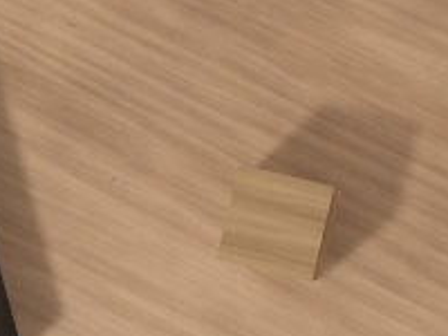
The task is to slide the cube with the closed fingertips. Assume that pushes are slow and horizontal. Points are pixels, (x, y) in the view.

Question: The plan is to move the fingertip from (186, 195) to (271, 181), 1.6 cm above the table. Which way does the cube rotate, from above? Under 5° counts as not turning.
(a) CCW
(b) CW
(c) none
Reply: b

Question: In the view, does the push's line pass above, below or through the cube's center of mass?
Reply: Above it

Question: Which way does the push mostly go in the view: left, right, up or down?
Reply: right
